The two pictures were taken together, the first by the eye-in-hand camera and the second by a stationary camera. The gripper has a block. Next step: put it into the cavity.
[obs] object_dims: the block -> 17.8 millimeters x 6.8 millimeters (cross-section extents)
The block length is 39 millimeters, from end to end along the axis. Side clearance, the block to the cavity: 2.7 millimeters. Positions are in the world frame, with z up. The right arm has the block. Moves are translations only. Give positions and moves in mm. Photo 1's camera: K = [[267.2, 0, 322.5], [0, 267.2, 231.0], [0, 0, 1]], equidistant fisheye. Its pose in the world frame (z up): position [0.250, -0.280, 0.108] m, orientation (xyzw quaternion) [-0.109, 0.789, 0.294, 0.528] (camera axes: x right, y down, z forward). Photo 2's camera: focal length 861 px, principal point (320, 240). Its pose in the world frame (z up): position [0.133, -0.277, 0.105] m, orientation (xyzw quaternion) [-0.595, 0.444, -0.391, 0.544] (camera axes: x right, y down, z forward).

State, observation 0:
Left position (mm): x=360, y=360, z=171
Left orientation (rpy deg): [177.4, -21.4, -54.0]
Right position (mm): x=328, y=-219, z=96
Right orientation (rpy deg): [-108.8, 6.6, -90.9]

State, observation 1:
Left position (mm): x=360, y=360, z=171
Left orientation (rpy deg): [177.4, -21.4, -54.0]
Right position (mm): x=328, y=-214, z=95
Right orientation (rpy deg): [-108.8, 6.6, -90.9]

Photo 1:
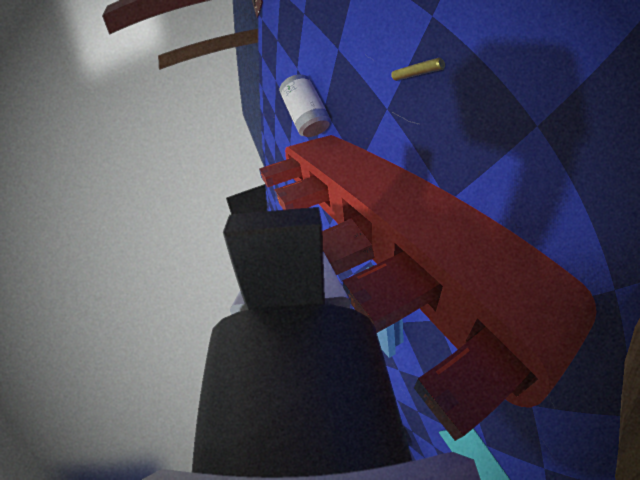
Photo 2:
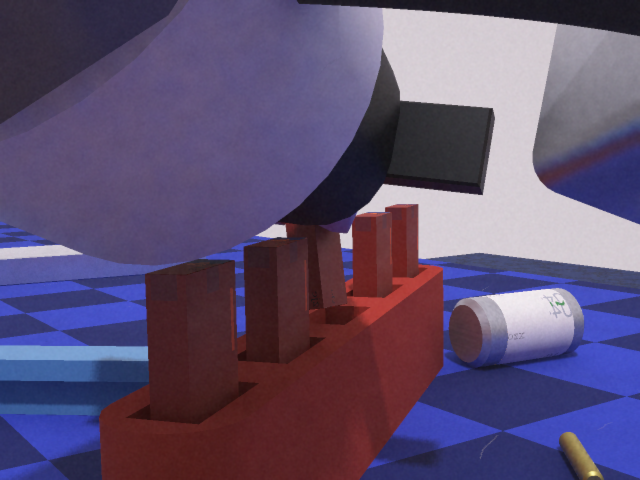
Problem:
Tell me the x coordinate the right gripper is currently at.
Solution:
328 mm

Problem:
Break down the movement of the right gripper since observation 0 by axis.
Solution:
x=0, y=5, z=-1

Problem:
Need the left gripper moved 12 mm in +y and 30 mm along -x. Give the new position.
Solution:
x=330, y=372, z=171
